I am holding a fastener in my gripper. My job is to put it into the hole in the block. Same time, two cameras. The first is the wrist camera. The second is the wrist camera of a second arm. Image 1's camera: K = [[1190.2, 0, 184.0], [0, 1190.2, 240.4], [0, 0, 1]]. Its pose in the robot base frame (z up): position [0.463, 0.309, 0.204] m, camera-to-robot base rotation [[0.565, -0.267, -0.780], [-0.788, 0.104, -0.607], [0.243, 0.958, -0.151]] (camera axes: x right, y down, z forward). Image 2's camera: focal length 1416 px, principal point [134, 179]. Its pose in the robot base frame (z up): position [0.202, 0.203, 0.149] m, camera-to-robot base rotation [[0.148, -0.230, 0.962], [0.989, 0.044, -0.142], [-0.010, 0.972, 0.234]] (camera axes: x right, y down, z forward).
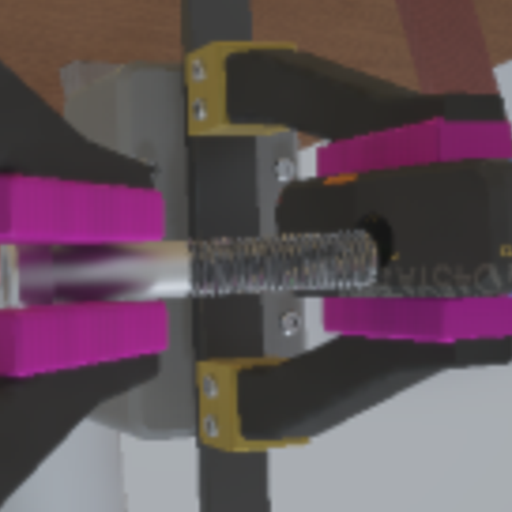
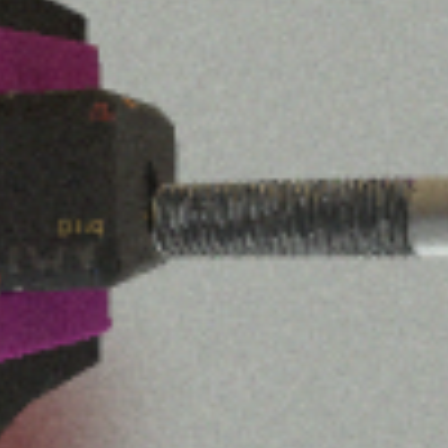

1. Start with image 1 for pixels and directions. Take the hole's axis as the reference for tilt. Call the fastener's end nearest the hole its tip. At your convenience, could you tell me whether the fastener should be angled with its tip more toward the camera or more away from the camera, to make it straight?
Away

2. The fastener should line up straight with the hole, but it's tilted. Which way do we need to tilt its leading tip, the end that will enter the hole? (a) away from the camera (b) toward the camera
a

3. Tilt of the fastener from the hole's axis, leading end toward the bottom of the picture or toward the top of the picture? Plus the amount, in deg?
up, 1°

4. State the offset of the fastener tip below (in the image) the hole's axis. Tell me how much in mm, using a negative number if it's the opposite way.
+2.3
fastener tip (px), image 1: [366, 259]
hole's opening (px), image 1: [372, 242]
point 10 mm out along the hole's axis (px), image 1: [321, 244]
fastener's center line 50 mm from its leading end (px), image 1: [18, 276]
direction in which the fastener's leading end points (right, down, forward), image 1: [0.96, -0.04, 0.28]
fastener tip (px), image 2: [165, 220]
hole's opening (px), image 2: [151, 199]
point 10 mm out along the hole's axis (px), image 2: [247, 195]
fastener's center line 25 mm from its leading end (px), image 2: [396, 217]
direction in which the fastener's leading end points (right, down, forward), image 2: [-0.87, 0.03, 0.49]
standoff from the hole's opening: 1.4 mm
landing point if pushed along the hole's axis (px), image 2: [152, 221]
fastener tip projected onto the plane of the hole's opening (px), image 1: [373, 258]
